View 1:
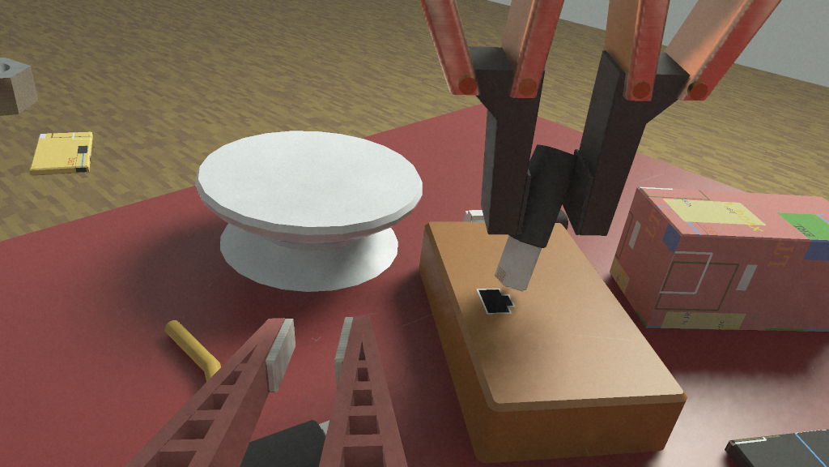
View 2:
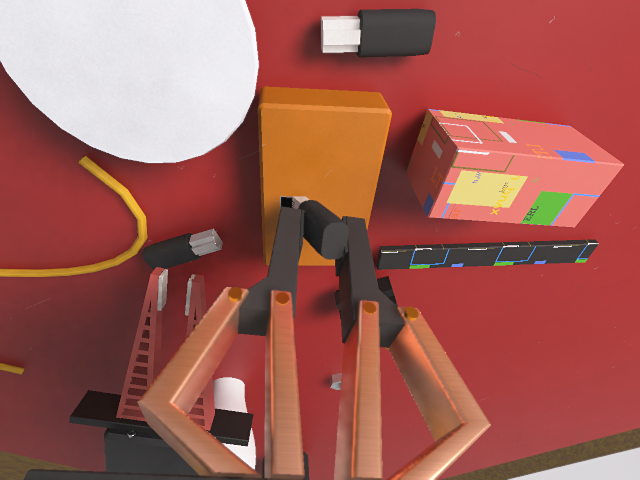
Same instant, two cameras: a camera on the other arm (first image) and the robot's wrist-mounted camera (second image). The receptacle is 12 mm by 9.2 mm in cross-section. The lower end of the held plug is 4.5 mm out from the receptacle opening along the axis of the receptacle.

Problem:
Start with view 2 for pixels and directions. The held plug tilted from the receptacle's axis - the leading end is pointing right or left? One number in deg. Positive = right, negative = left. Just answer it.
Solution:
-17
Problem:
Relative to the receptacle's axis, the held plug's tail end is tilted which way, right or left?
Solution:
right
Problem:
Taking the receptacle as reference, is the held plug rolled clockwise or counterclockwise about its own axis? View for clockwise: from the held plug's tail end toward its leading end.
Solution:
clockwise
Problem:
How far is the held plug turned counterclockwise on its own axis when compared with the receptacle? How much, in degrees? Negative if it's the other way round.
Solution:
-6
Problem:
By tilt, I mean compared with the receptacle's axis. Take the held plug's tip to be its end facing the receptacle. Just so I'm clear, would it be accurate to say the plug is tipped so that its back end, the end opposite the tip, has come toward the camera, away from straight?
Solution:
Yes
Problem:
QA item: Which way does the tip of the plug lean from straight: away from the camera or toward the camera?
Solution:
The tip leans 18° away from the camera.
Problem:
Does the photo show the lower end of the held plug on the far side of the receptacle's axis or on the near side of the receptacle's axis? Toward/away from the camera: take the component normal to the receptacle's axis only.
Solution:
near side
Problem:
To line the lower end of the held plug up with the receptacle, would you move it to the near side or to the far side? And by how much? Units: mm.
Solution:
far side, 2.7 mm
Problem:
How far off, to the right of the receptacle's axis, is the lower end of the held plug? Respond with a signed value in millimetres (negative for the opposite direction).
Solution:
5.1
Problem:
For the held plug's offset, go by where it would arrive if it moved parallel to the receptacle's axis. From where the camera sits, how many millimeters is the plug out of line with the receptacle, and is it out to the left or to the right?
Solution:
5.1 mm, to the right
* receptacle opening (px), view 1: (493, 300)
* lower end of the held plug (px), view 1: (508, 283)
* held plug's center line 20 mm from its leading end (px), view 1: (529, 225)
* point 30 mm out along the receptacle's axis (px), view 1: (511, 219)
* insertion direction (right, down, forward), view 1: [-0.11, 0.86, 0.51]
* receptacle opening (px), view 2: (287, 206)
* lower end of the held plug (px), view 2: (298, 207)
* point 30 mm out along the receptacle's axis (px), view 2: (288, 247)
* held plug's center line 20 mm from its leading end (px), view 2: (312, 220)
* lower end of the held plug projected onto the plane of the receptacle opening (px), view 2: (297, 202)
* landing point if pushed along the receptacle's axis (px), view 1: (505, 295)
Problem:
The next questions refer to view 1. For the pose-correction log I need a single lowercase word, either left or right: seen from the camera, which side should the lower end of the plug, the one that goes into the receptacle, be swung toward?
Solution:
right
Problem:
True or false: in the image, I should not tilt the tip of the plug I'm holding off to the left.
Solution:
True
